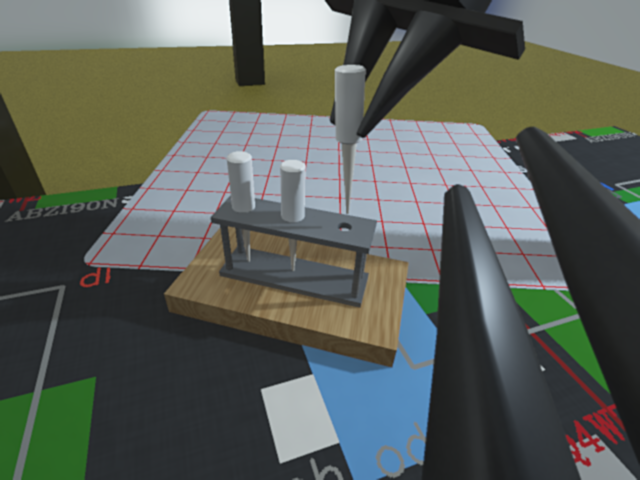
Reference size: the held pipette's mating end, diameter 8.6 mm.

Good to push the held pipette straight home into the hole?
No. Tilt the held pipette's tail end 4° to the right and 3° nearer to the camera, pivoting on its tip. Move the held pipette 1.0 mm to the left. Then guide it straight in.
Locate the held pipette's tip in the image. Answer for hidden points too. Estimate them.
x=347, y=213
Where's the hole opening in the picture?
x=344, y=226
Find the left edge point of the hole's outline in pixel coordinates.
x=337, y=226
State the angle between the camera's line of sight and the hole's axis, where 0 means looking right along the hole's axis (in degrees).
55°
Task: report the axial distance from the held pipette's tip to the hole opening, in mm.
9.6 mm
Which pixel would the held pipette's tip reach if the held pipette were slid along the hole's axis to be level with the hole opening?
x=346, y=226
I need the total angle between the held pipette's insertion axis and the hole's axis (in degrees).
5°
